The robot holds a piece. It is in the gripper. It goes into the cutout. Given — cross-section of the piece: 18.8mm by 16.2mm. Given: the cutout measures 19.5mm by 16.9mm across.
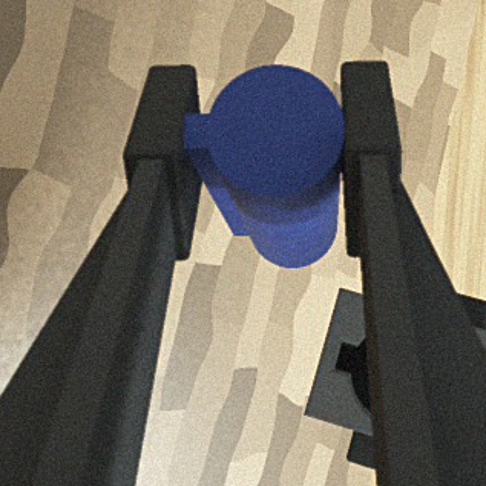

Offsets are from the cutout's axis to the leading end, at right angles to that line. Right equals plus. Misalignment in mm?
-18.6 mm
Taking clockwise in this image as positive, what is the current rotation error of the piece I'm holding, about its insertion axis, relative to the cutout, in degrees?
-17°
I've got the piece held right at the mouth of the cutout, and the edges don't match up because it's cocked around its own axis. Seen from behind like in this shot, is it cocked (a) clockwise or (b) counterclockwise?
b
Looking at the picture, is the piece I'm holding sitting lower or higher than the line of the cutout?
higher
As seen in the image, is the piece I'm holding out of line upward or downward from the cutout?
upward
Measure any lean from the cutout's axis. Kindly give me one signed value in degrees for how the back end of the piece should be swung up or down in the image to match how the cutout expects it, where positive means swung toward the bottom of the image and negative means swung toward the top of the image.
+2°
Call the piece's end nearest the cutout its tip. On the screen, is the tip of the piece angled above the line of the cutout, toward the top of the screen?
No
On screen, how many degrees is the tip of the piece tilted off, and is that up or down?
2°, down
